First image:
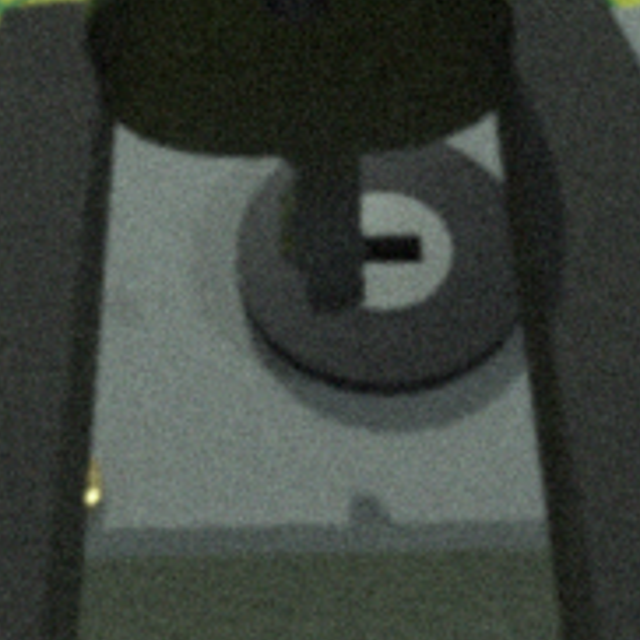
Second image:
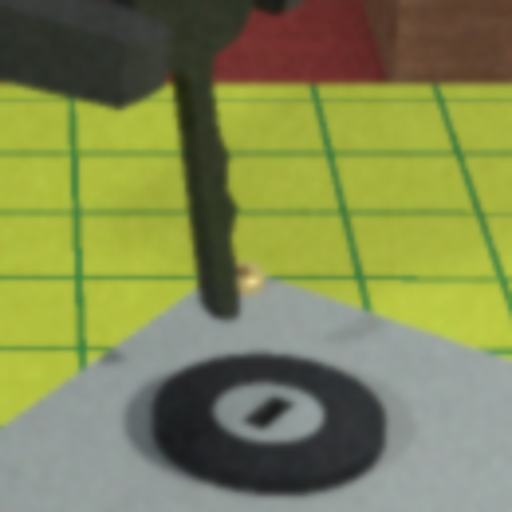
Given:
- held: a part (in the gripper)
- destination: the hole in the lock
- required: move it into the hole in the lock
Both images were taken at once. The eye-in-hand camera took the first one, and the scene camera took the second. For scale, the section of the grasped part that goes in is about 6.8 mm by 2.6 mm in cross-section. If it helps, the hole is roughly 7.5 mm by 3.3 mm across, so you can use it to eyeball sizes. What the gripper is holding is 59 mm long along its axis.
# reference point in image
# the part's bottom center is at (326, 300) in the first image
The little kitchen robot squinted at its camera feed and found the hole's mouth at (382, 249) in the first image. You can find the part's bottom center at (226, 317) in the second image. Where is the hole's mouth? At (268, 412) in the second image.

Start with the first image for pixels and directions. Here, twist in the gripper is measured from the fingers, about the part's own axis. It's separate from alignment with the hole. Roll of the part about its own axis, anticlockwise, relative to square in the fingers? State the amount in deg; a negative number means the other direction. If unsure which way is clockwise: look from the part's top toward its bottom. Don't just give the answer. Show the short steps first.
Across its bottom, its midline runs from (314, 301) to (337, 300)
Square in the fingers, that would run from (314, 301) to (337, 300)
So it's rolled about 0°
Answer: 0
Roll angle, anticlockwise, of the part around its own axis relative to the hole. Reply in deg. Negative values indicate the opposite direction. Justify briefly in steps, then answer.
Across its bottom, its midline runs from (314, 301) to (337, 300)
Matched to the hole, that would run from (314, 301) to (337, 300)
So it's rolled about 0°
Answer: 0
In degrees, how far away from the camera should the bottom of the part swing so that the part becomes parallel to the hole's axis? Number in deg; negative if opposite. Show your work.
Bottom at (326, 300)
30 mm back along its center line: (311, 153)
If it were straight, that would be at (319, 86)
The difference has a component of 62.4 px nearer to the camera
At about 11.12 px/mm, that's 62.4 / 11.12 = 5.6 mm
Its top leans asin(5.6 / 30) = 11° that way, so its bottom points further from the camera
Answer: -11
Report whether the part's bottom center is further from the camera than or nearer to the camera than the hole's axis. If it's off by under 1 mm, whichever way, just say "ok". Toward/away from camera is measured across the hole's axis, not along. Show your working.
The first image: bottom at (326, 300), hole at (382, 249)
The second image: bottom at (226, 317), hole at (268, 412)
Let g be the gap along the axis, d the offset away from the first image's camera, and s the offset to the right in the first image
s ≈ -5.1 mm
In the first image it looks -4.6 mm out along the axis: 0.54 g + 0.84 d + 0.03 s = -4.6
In the second image it looks 11.2 mm out along the axis: 0.85 g - 0.28 d - 0.45 s = 11.2
Solving: g = 7.2 mm, d = -9.9 mm
Answer: Nearer
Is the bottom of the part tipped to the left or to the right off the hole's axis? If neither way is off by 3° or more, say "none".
none
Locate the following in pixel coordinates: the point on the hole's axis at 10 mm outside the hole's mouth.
(384, 188)
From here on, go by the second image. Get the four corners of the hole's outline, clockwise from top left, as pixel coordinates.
(240, 421), (273, 395), (296, 404), (263, 430)
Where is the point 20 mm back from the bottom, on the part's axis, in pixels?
(207, 163)
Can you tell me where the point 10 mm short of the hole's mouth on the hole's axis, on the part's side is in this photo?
(272, 340)
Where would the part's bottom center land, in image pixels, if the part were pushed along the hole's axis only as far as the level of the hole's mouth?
(224, 368)
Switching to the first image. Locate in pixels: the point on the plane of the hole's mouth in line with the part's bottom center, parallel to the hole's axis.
(327, 342)
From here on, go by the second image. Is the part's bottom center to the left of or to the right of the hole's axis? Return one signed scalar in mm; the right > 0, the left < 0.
-5.5
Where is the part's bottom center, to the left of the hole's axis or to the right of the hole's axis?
Left
